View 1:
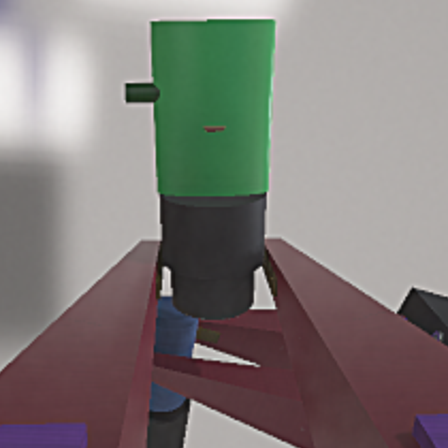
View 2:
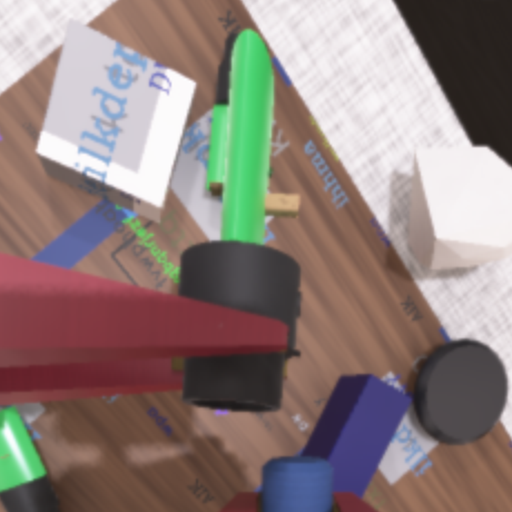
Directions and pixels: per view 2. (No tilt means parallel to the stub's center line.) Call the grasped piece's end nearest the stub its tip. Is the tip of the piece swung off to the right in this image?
No.
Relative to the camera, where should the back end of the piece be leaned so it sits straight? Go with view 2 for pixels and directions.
Toward the camera
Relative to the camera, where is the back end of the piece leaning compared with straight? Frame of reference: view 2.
Away from the camera
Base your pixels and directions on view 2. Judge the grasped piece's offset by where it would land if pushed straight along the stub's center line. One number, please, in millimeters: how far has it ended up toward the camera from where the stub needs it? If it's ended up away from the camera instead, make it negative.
+9.2 mm
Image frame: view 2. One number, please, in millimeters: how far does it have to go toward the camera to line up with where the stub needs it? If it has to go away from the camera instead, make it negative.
-9.2 mm
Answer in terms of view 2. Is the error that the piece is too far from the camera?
No
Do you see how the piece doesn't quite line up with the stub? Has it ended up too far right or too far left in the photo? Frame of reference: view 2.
It's ended up too far left.
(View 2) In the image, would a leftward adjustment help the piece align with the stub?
No
